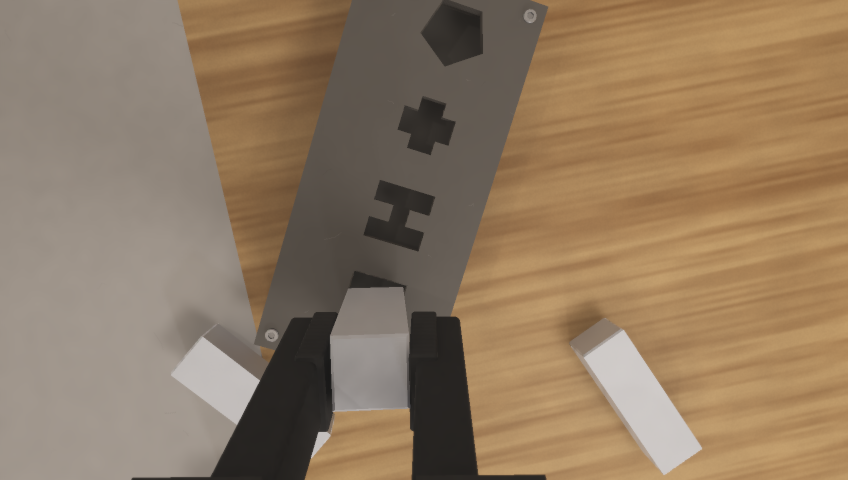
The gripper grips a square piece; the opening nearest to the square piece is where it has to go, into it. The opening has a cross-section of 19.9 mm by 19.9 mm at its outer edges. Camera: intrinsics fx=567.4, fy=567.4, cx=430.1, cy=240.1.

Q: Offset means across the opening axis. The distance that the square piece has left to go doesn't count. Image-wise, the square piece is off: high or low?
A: Low
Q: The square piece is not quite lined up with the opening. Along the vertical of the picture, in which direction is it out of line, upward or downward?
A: Downward
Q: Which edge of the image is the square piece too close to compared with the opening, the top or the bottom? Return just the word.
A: bottom
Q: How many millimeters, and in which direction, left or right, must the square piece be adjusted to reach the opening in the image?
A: 1.5 mm, left
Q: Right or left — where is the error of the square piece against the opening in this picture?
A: Right
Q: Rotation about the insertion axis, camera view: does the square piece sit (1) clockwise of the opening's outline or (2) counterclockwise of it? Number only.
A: 2
